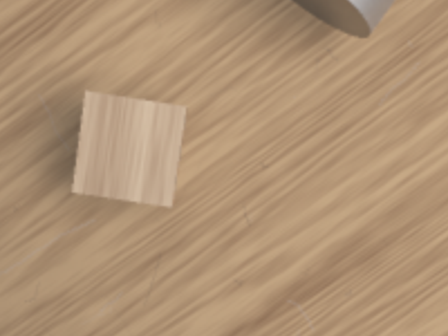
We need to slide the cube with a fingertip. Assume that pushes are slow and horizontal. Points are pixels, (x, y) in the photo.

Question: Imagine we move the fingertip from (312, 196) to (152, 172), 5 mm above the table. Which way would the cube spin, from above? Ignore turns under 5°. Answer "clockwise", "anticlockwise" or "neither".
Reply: clockwise
